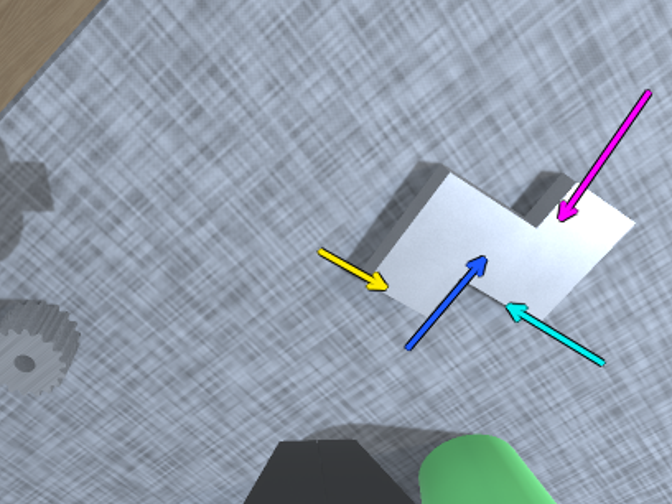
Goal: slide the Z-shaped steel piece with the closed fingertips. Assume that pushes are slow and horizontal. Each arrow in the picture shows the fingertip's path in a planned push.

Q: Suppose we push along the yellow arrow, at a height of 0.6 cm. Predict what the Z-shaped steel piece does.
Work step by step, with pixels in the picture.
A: The push goes from (320, 251) to (384, 287).
In the picture, it goes mostly right.
The center of mass is at (492, 247).
The push's line passes below the center of mass.
Pushing right, below the center of mass, turns it counterclockwise.
Answer: It slides, and turns counterclockwise by about 15° (seen from above).
